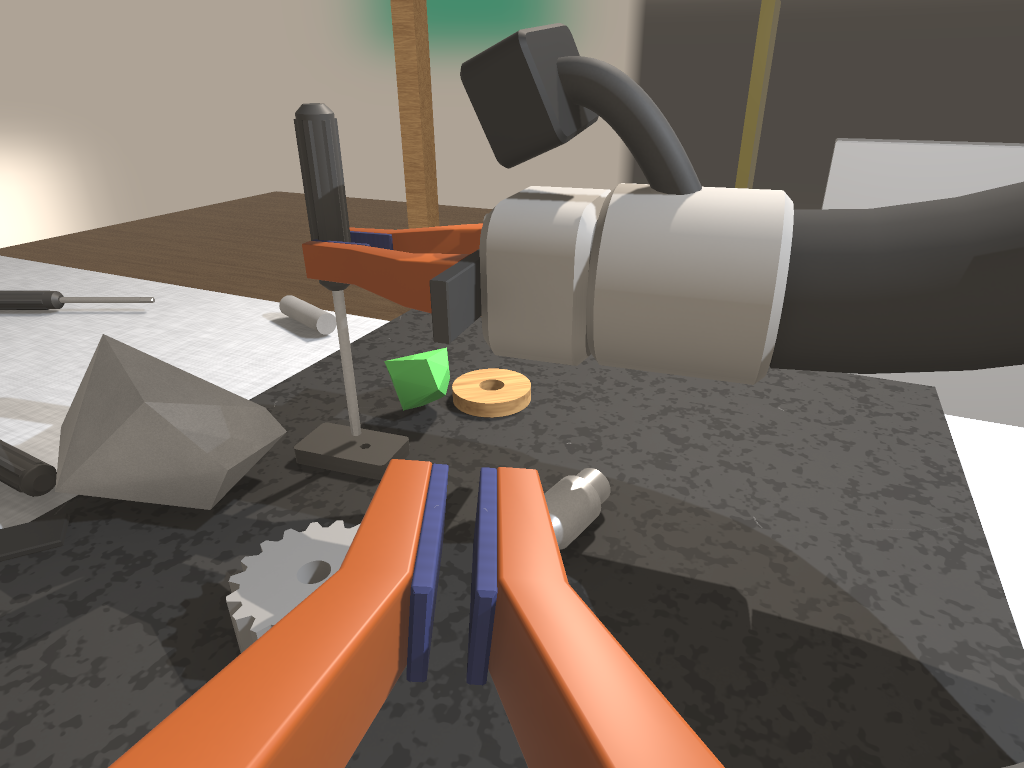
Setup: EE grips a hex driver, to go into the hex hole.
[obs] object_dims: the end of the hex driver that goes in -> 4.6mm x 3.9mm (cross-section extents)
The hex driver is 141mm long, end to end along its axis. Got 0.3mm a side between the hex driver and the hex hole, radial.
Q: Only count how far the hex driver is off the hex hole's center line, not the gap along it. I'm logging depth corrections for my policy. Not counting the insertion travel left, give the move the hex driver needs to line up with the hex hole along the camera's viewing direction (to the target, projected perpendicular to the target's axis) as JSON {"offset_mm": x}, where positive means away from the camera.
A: {"offset_mm": -6.0}
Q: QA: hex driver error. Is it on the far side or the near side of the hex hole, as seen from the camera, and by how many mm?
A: Far side, 6.0 mm
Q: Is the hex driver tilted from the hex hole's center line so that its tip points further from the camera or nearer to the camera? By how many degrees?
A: 1.6 deg further
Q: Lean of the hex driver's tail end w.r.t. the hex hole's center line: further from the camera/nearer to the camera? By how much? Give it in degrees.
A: 1.6 deg nearer
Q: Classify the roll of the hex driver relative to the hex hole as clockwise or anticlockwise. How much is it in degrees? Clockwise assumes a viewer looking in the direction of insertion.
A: Unclear from this view: somewhere between 22.0 deg clockwise and 24.0 deg anticlockwise. I'd look again from closer, or from another side.
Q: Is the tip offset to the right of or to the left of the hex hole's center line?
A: Left
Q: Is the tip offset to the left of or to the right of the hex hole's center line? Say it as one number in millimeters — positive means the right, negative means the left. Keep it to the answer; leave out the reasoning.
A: -3.2
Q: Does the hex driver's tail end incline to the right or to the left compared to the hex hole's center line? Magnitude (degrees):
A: 0.3 deg right
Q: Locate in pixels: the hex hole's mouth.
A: (365, 446)
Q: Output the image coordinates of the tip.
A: (356, 434)
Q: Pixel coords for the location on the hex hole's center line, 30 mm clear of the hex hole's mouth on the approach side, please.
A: (357, 388)
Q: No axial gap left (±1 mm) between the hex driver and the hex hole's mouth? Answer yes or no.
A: No
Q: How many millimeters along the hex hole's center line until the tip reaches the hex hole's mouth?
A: 3.6 mm
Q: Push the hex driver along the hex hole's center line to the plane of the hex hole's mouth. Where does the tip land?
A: (357, 440)
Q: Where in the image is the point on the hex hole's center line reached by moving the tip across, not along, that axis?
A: (364, 439)
